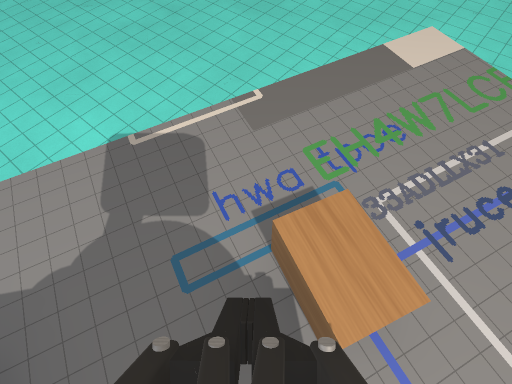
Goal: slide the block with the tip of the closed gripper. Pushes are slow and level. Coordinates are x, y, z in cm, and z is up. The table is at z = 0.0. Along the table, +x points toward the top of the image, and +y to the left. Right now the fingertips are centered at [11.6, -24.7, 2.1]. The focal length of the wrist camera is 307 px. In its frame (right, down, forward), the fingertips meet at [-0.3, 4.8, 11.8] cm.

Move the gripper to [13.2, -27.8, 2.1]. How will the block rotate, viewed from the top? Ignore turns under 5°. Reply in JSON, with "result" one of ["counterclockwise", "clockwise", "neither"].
{"result": "neither"}
